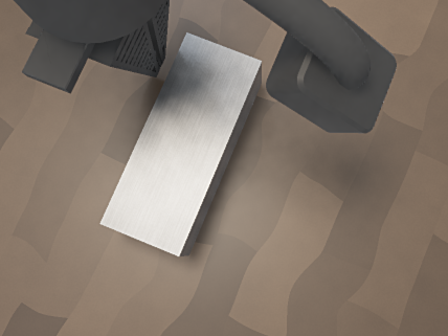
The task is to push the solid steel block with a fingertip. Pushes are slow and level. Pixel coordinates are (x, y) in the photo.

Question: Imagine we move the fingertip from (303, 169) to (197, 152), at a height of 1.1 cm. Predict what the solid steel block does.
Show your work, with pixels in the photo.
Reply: In the photo, it goes mostly left.
The center of mass is at (188, 147).
The push's line passes through the center of mass.
Pushing left, through the center of mass, slides it with almost no turn.
Answer: It slides along with almost no turn.
